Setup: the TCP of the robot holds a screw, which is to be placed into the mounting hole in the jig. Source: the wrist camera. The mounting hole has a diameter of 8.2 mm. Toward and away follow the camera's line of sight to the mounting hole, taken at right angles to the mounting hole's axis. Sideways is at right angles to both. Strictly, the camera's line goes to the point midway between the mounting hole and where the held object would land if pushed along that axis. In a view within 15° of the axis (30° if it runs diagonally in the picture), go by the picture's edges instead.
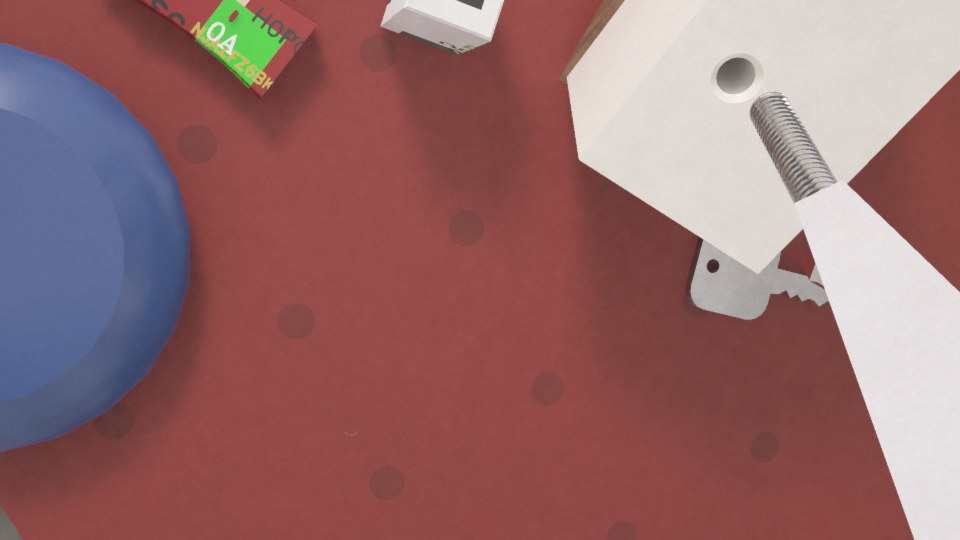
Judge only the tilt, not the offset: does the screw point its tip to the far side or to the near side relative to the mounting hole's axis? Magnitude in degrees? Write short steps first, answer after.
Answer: If it were straight, the screw would be seen about 27° from end-on
It's seen about 35° from end-on
Its tail end leans 35 - 27 = 8° to the far side, so its tip points to the near side
Answer: Near side, 8°
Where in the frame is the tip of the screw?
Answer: (768,108)
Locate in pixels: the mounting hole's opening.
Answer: (737,78)
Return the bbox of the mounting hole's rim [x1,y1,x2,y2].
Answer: [717, 59, 756, 96]
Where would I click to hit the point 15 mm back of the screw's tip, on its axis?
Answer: (791,150)
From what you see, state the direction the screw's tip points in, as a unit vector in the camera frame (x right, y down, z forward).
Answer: [-0.04, -0.63, 0.78]
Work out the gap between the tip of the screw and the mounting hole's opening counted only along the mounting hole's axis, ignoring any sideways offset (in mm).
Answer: 19.4 mm
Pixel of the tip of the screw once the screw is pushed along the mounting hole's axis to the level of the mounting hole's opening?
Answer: (747,73)
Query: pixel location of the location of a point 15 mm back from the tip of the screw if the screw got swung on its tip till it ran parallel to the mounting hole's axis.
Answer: (788,141)
